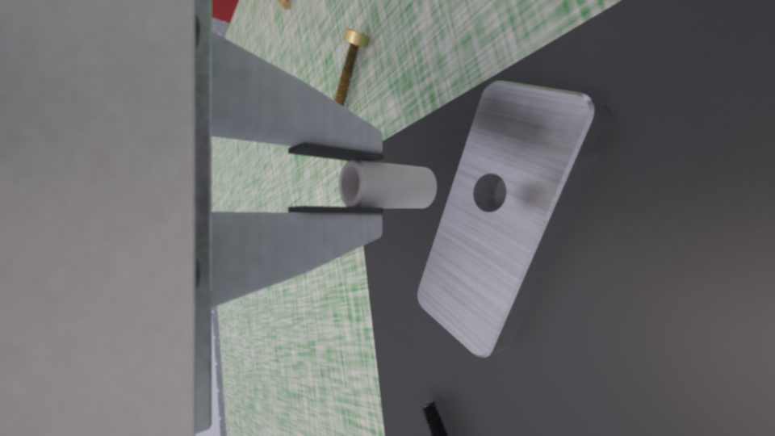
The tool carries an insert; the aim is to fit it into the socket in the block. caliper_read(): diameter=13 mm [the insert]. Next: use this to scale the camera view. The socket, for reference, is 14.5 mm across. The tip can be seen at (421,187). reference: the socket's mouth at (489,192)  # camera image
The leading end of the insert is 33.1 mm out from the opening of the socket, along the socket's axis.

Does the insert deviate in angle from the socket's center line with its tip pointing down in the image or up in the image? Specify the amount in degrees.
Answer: Up, 1°
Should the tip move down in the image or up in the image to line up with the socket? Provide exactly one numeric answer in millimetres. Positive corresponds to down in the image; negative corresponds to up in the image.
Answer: 0
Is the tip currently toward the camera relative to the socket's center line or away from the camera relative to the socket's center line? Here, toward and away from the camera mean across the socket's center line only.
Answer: Away
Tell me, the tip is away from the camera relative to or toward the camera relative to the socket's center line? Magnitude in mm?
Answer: Away, 2 mm
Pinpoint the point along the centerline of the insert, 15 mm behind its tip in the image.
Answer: (384,185)
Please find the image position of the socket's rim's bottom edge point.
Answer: (487,212)
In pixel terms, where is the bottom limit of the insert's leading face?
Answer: (420,208)
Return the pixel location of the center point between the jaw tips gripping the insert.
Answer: (374,184)
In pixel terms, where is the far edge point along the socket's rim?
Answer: (473,191)
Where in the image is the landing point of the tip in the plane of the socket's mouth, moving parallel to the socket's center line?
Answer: (484,192)
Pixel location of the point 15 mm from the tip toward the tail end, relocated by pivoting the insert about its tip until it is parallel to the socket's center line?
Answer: (384,185)
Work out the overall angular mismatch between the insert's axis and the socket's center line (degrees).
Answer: 1°
